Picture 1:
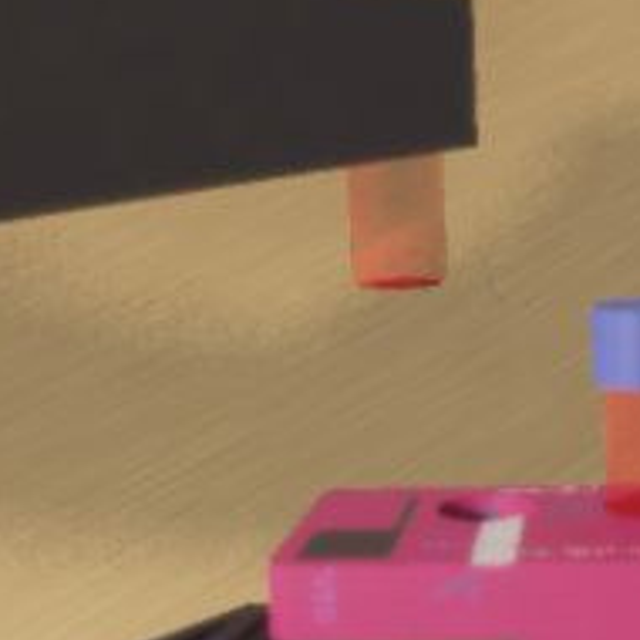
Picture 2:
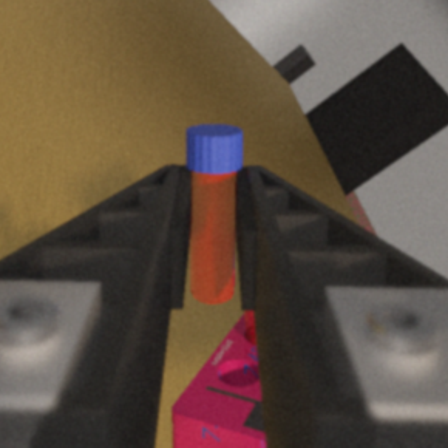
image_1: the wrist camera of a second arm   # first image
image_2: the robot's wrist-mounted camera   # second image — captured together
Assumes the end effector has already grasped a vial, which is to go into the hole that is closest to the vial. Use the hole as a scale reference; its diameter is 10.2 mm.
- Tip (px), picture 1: (400, 283)
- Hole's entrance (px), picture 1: (486, 507)
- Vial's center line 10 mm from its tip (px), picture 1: (395, 181)
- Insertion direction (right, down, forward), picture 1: [0.01, 0.98, 0.19]
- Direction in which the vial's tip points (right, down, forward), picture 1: [0.01, 0.98, 0.22]
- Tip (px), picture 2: (212, 294)
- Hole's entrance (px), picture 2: (238, 372)
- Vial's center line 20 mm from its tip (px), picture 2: (213, 204)
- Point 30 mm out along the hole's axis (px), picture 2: (237, 248)
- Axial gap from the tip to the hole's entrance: 22.4 mm
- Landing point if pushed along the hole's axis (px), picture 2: (214, 390)
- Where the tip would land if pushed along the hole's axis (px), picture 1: (410, 502)

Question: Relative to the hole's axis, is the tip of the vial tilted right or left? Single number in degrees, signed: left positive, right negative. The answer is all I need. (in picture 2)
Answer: +2

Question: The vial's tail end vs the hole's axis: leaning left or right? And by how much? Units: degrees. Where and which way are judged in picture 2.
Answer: 2° right

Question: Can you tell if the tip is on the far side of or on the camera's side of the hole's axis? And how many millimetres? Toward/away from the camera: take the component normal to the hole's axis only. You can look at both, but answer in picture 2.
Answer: 6.3 mm to the camera's side

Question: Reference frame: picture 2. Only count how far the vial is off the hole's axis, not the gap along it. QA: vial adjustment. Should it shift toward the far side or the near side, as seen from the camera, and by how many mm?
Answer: Far side, 6.3 mm

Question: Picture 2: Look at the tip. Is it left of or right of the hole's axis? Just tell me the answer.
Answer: Left

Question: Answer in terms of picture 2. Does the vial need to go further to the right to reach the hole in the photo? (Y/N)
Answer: Y

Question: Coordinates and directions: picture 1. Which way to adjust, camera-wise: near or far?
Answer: Near.
